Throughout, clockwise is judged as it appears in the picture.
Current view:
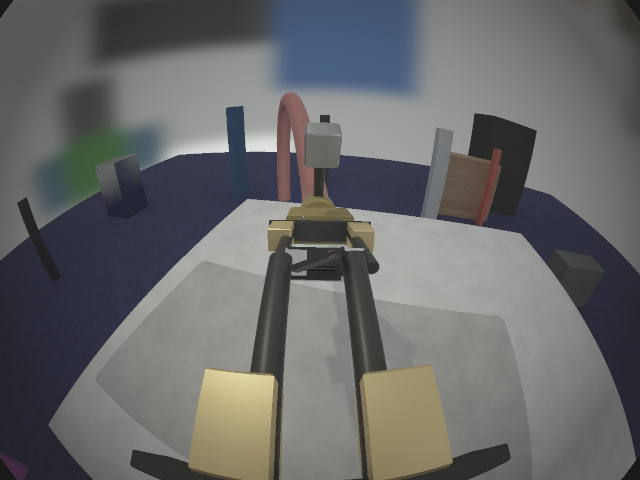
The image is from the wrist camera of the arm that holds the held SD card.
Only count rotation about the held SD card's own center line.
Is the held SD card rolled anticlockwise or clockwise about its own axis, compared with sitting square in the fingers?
Anticlockwise
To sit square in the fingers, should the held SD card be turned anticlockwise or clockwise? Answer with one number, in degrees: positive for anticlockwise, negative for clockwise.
-18.9
